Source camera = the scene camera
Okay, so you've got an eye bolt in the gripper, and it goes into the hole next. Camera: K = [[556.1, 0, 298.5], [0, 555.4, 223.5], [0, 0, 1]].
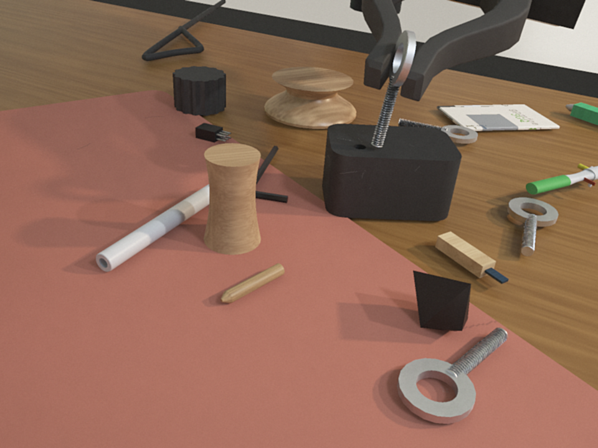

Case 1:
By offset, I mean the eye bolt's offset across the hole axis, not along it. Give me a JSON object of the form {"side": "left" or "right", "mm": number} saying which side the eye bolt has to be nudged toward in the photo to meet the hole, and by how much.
{"side": "left", "mm": 6.9}
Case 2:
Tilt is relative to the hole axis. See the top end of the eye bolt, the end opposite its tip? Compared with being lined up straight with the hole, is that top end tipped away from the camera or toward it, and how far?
Away from the camera, 7.8 degrees.
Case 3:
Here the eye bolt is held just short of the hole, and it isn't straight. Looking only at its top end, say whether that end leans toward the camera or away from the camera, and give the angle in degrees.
Away from the camera, 7.8°
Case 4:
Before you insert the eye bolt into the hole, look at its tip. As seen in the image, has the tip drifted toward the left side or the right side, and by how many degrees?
The left side, 7.7 degrees
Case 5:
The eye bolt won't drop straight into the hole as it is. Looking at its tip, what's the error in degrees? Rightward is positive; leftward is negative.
-7.7°
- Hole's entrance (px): (359, 146)
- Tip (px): (376, 145)
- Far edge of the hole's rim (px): (360, 144)
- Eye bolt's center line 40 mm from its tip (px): (405, 47)
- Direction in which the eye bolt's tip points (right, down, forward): [-0.22, 0.89, 0.41]
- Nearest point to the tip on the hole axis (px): (360, 142)
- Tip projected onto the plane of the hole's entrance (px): (376, 149)
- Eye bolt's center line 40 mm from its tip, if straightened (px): (391, 47)
